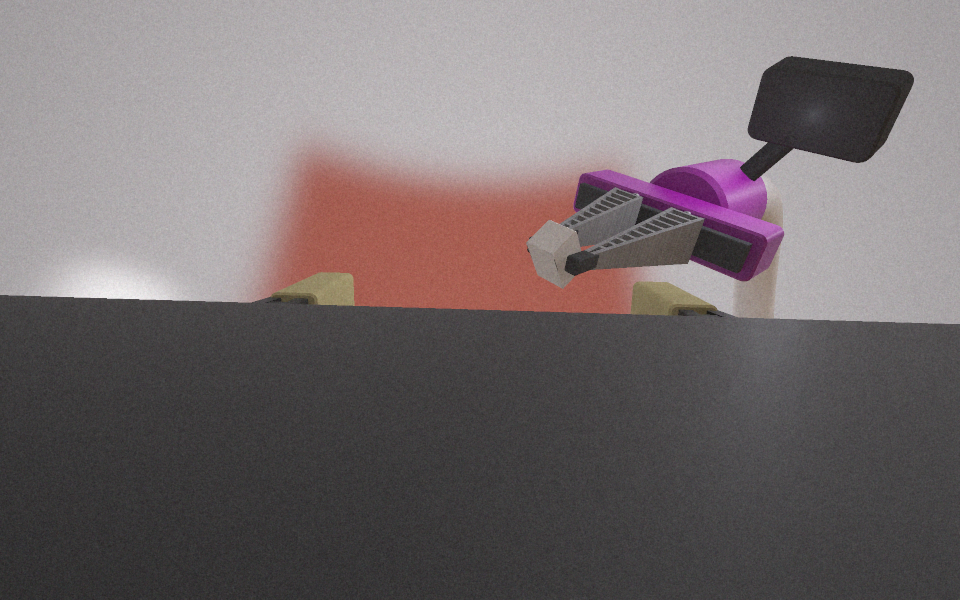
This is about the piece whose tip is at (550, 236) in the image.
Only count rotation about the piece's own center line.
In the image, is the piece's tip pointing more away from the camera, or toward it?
Toward
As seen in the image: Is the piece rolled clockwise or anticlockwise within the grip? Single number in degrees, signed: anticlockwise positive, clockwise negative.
-1
